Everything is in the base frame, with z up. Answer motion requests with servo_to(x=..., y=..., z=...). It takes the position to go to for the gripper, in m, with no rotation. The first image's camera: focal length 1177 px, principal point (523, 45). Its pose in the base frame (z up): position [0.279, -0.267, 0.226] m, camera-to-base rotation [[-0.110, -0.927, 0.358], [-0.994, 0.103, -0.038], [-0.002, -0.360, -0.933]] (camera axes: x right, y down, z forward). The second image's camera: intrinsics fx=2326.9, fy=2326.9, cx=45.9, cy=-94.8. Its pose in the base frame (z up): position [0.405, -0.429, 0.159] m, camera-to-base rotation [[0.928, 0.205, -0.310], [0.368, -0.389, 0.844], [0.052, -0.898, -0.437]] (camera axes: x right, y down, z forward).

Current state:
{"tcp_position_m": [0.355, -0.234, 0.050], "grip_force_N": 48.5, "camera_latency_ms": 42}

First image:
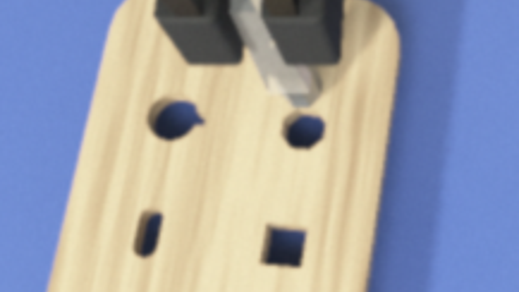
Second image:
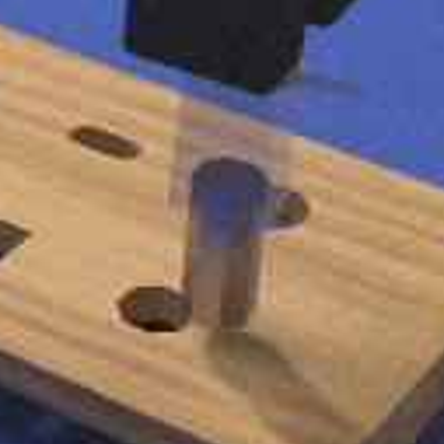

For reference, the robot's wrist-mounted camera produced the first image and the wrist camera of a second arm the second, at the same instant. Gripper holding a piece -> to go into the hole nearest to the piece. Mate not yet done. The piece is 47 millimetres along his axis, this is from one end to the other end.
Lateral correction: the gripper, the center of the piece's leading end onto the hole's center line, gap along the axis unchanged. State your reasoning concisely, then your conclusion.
Now at [0.355, -0.234, 0.050]
Move by [-0.007, 0.001, 0.000]
x: 0.355 - 0.007 = 0.348
y: -0.234 + 0.001 = -0.233
z: 0.050 + 0.000 = 0.050
Answer: servo_to(x=0.348, y=-0.233, z=0.050)
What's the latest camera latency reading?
42 ms
